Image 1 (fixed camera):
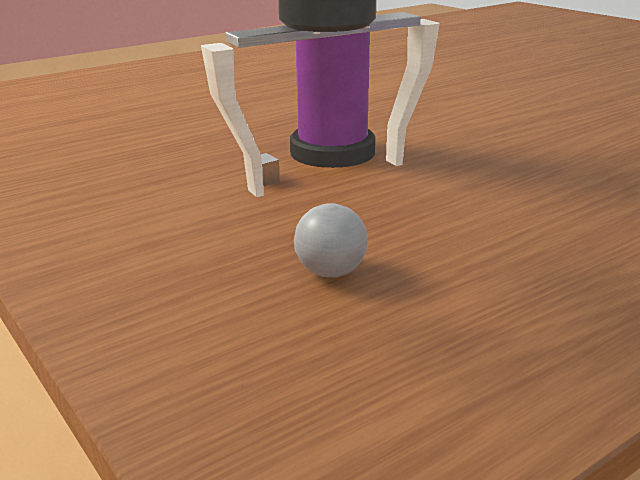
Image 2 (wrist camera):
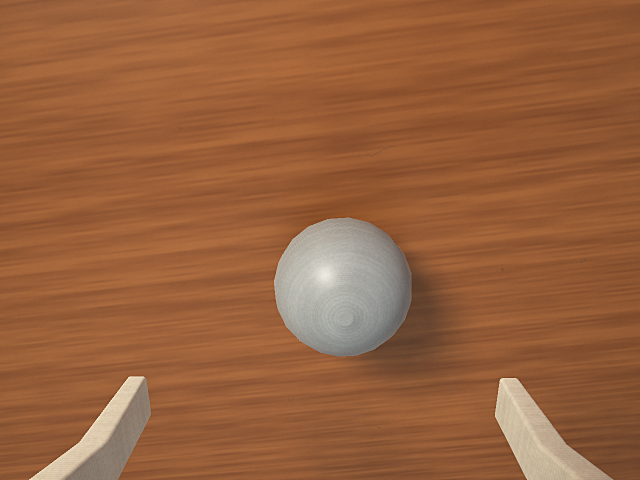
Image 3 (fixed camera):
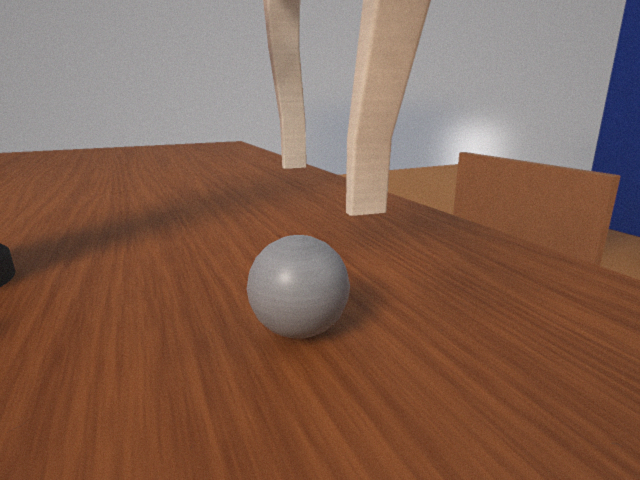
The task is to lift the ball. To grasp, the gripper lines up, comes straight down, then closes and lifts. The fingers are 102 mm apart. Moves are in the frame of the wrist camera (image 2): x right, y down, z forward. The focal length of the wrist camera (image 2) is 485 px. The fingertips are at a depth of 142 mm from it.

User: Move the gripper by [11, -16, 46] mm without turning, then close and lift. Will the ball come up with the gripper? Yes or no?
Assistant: Yes

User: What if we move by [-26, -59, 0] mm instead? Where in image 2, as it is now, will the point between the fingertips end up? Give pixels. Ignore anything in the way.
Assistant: [233, 194]

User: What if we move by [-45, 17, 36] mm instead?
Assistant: [200, 412]
